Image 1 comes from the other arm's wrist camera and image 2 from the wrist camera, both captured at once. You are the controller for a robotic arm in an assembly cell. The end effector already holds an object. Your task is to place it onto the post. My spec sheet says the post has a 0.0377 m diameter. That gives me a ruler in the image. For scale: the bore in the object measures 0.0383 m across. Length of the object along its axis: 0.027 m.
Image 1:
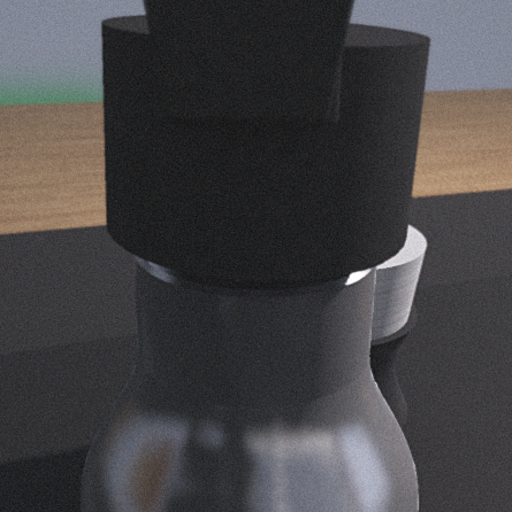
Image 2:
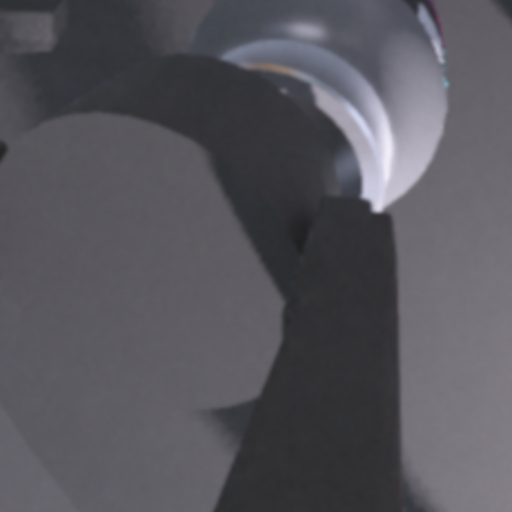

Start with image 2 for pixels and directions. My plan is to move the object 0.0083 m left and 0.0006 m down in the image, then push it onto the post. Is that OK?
No. That move goes the wrong way. Shift the object 0.0083 m right and 0.0006 m down in the image. Then slide it straight on.
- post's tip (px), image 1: x=256, y=242
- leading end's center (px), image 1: x=257, y=223
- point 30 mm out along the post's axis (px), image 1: x=261, y=46
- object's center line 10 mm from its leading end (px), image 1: x=260, y=155
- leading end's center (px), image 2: x=203, y=186
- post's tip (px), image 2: x=265, y=178
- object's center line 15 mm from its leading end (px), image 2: x=170, y=232
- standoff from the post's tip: 0.0061 m
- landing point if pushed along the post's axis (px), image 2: x=214, y=171
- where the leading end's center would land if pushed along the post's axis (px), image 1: x=256, y=262
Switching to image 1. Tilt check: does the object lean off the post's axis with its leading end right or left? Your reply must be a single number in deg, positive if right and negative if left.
-1.3
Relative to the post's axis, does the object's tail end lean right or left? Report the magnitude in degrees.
1.3° right
